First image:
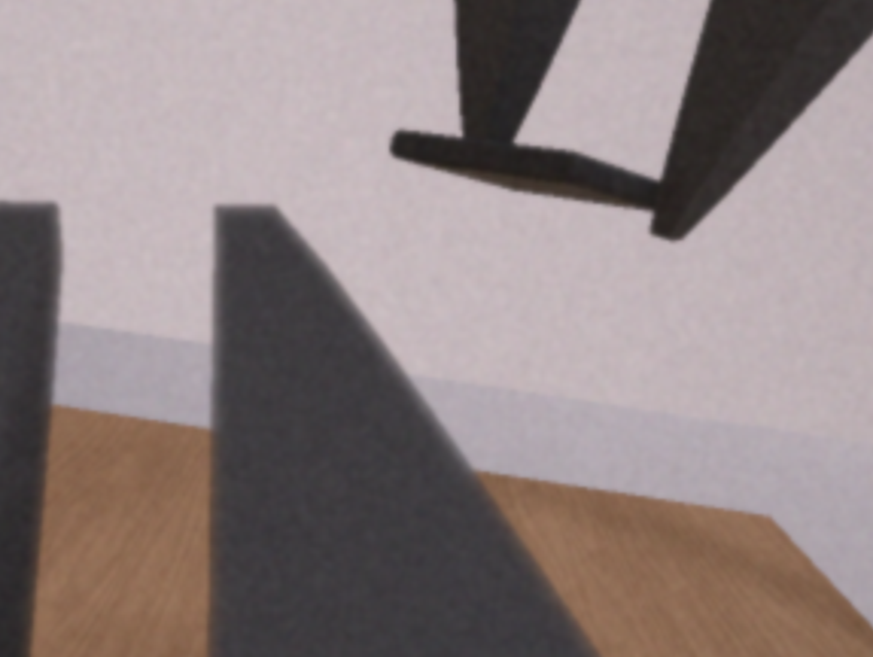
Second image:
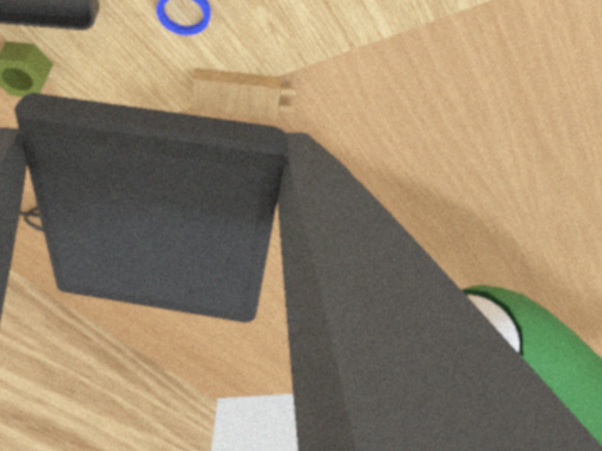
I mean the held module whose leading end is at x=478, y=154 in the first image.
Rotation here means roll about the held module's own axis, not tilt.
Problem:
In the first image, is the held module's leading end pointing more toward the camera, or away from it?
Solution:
toward

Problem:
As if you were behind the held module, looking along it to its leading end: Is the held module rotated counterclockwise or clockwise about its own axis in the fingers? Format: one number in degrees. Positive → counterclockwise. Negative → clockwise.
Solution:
-10

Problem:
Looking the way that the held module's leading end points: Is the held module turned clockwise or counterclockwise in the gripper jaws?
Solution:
clockwise
